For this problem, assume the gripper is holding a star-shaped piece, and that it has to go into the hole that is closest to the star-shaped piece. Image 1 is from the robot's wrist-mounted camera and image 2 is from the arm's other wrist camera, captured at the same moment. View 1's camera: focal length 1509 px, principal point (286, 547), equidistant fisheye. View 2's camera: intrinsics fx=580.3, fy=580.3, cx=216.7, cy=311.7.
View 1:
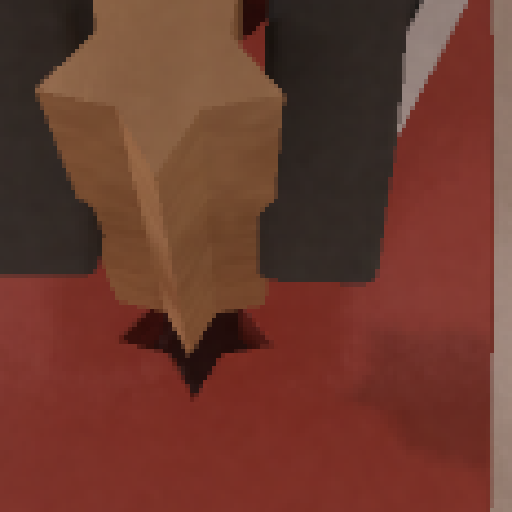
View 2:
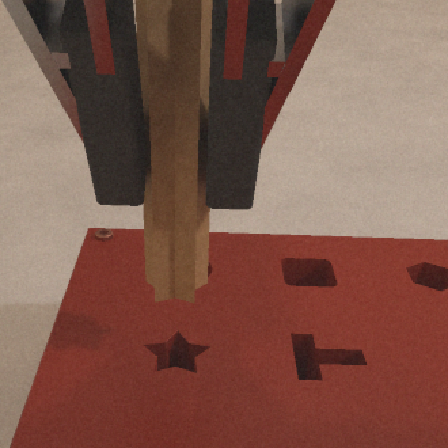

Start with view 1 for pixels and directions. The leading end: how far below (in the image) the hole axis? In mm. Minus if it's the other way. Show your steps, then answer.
Leading end at (191, 279), hole at (196, 318)
Gap along the axis ≈ 16.8 mm
Pushed straight in, it lands at (197, 318)
Its miss has a component of 0.0 px down in the image
Scale that way ≈ 10.37 px/mm
Offset = 0.0 / 10.37 = 0.0 mm
Answer: 0.0

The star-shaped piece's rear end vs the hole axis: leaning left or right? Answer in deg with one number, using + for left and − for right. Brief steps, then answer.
Leading end at (191, 279)
50 mm back along its center line: (163, 69)
If it were straight, that would be at (163, 66)
The difference has a component of 0.1 px right
At about 19.57 px/mm, that's 0.1 / 19.57 = 0.0 mm
Its rear end leans asin(0.0 / 50) = 0° that way
Answer: 0
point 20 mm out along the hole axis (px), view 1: (190, 270)
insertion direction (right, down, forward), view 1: [-0.03, 0.04, 1.00]
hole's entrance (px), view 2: (176, 352)
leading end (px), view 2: (176, 287)
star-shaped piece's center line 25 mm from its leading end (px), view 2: (176, 167)
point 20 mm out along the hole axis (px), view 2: (176, 273)
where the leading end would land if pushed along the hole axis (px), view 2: (176, 352)
